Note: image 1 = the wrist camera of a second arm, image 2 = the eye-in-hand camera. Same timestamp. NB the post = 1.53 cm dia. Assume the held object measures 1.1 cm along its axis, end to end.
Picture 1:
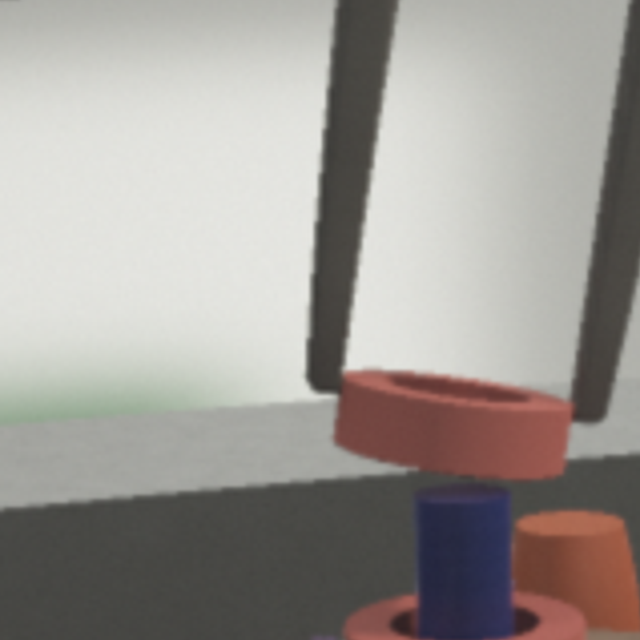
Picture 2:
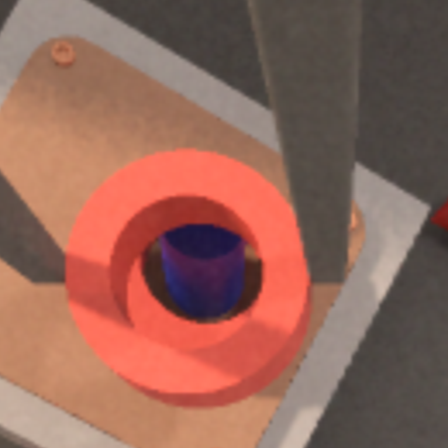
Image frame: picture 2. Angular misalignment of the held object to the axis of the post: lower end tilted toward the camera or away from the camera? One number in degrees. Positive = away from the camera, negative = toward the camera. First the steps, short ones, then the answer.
Lower end at (199, 295)
10 mm back along its center line: (187, 274)
If it were straight, that would be at (198, 274)
The difference has a component of 0.1 px toward the camera
At about 6.34 px/mm, that's 0.1 / 6.34 = 0.0 mm
Its top leans asin(0.0 / 10) = 0° that way
So: 0
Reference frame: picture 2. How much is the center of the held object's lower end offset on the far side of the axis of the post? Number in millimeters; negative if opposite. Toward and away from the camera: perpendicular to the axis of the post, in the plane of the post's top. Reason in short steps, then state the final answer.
Picture 2: lower end at (199, 295), post at (202, 215)
Picture 1: lower end at (448, 455), post at (461, 493)
Let g be the gap along the axis, d the offset away from picture 2's camera, and s the offset to the right in picture 2
s ≈ -1.1 mm
In picture 2 it looks -12.5 mm out along the axis: 0.39 g + 0.92 d + 0.01 s = -12.5
In picture 1 it looks 6.2 mm out along the axis: 0.98 g - 0.21 d - 0.04 s = 6.2
Solving: g = 3.1 mm, d = -14.9 mm
So: -14.9
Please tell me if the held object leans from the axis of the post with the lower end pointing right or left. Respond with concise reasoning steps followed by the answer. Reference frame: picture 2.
Lower end at (199, 295)
10 mm back along its center line: (187, 274)
If it were straight, that would be at (198, 274)
The difference has a component of 10.4 px left
At about 6.44 px/mm, that's 10.4 / 6.44 = 1.6 mm
Its top leans asin(1.6 / 10) = 9° that way, so its lower end points right
So: right
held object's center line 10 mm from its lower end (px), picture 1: (456, 395)
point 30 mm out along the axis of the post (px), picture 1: (458, 301)
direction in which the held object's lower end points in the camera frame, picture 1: [-0.15, 0.97, 0.20]
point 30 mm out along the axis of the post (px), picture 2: (199, 126)
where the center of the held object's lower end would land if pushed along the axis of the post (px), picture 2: (199, 301)
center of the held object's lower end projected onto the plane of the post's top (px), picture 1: (448, 474)
